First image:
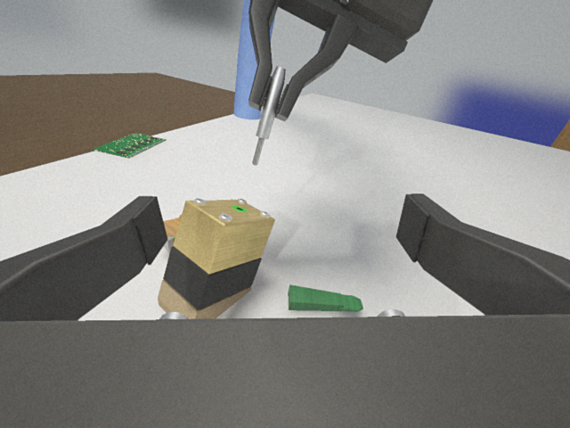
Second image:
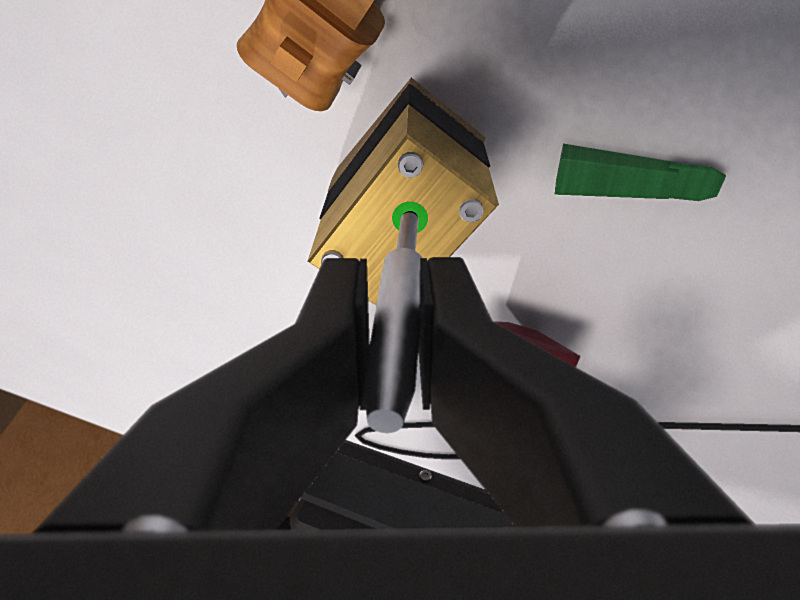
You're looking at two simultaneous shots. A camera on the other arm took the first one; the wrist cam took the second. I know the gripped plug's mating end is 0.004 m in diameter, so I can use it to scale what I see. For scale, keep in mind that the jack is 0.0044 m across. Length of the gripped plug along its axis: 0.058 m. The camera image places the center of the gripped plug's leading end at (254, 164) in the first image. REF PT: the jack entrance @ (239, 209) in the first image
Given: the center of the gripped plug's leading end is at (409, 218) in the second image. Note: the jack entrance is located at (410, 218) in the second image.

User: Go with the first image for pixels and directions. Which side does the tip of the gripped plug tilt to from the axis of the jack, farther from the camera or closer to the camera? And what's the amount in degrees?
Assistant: 6° farther
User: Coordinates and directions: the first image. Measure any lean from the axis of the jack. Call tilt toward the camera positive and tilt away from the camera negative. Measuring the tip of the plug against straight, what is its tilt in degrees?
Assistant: -6°
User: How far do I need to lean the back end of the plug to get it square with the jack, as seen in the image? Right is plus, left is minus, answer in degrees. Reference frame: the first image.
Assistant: 3°
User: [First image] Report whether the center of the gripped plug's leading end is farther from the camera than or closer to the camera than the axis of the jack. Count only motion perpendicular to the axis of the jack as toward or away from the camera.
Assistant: farther
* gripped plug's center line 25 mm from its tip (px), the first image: (265, 126)
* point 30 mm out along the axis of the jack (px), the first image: (254, 163)
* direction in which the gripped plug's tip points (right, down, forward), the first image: [-0.30, 0.88, 0.36]
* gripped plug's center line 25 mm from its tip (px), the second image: (401, 286)
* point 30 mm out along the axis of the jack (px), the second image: (408, 273)
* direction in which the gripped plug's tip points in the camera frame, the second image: [0.08, -0.63, 0.78]
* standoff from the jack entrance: 28 mm
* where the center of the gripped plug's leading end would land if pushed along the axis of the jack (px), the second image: (411, 174)
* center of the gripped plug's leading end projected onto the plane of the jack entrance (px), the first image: (241, 203)
